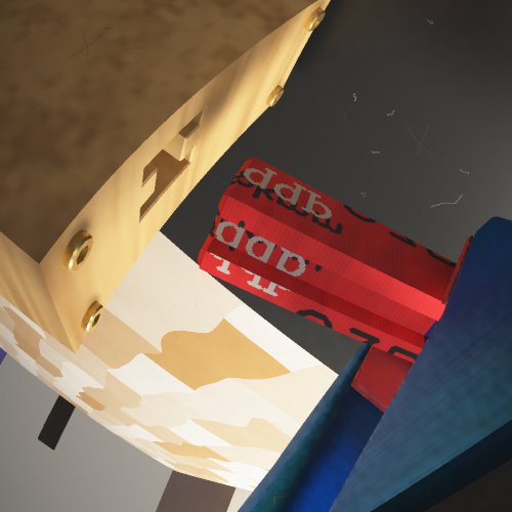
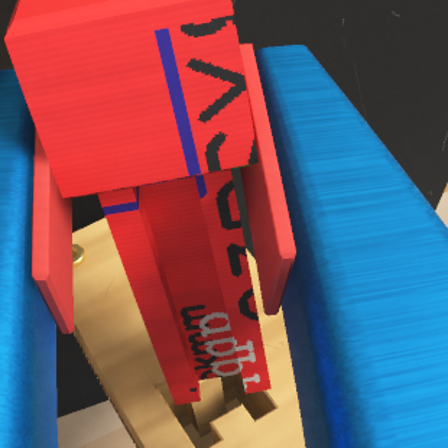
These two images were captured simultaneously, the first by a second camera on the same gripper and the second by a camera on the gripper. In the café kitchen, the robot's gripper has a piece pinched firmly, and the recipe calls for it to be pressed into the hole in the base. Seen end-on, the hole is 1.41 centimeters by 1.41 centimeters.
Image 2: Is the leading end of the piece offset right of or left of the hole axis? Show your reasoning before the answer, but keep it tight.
Tip at [219, 362], hole at [214, 396]
Gap along the axis ≈ 10.5 mm
Pushed straight in, it lands at [224, 390]
Its miss has a component of 10.3 px right
Scale that way ≈ 6.3 px/mm
Offset = 10.3 / 6.3 = 1.6 mm
Answer: right

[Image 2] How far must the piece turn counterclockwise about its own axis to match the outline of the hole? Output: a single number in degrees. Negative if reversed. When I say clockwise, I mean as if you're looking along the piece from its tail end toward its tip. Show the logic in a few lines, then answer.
Across its tip, its midline runs from [180, 369] to [258, 355]
Matched to the hole, that would run from [185, 381] to [253, 343]
So it's rolled about 24° clockwise
Answer: 24

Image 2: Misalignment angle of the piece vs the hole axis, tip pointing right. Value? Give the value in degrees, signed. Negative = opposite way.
3

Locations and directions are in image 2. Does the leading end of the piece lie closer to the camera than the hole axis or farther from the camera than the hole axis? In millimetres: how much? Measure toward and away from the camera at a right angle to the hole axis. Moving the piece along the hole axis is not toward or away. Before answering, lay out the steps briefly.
Image 2: tip at [219, 362], hole at [214, 396]
Image 1: tip at [221, 208], hole at [170, 165]
Let g be the gap along the axis, d the offset away from image 2's camera, and s the offset to the right in image 2
s ≈ 1.6 mm
In image 2 it looks 4.9 mm out along the axis: 0.4 g + 0.92 d - 0.02 s = 4.9
In image 1 it looks 10.5 mm out along the axis: 0.96 g + 0.23 d + 0.17 s = 10.5
Solving: g = 10.5 mm, d = 0.8 mm
Answer: farther, 0.8 mm

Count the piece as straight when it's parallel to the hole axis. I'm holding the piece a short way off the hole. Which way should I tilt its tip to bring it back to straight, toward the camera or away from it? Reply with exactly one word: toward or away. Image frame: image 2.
away

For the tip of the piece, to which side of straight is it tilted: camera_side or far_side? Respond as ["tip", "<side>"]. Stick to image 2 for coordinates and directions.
["tip", "camera_side"]
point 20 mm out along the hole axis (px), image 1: [272, 236]
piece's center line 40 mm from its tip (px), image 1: [434, 311]
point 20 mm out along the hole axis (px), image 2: [203, 339]
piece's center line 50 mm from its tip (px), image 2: [146, 85]
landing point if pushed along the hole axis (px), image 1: [169, 171]

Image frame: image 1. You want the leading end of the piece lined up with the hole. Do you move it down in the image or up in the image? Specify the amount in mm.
up, 0.9 mm

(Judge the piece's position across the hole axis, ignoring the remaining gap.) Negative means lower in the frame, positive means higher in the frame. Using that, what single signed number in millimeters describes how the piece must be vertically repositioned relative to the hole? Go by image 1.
+0.9 mm
